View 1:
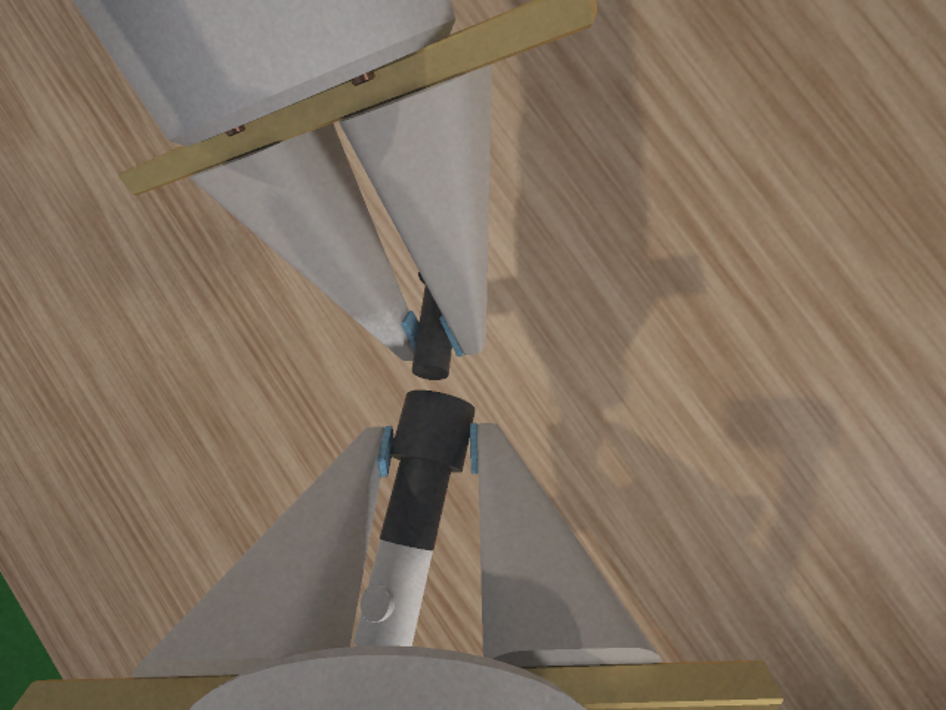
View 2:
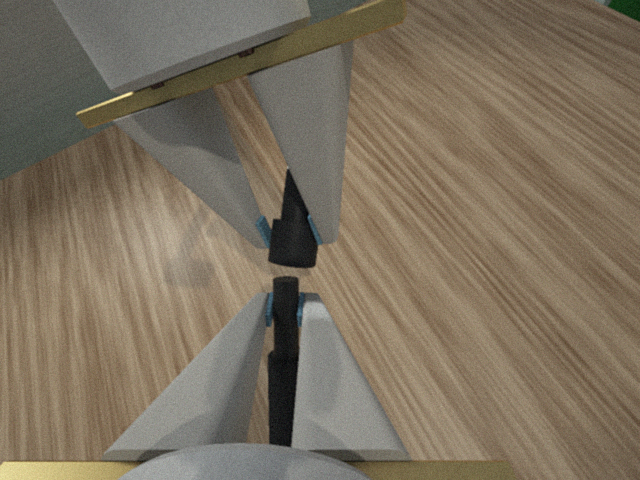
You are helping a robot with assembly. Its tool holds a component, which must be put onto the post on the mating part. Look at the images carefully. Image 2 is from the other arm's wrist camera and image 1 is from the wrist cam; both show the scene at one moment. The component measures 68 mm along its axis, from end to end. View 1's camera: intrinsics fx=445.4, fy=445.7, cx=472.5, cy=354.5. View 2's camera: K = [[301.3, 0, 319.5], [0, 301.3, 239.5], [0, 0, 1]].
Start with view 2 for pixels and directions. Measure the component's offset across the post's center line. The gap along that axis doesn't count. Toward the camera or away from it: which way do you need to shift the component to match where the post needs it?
Toward

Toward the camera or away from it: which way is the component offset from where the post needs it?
Away

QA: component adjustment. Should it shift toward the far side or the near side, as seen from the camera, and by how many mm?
Near side, 12 mm

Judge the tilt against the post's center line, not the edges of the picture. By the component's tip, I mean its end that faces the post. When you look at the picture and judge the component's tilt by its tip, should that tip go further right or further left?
The tip should go further right.

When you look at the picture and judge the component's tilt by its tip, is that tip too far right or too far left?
The tip is too far left.

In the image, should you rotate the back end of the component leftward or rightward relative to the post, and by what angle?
Leftward, 8°

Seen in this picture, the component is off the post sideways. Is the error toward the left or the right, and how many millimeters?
Toward the right, 3 mm

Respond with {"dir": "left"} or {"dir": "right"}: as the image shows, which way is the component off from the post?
{"dir": "right"}

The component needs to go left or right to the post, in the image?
Left
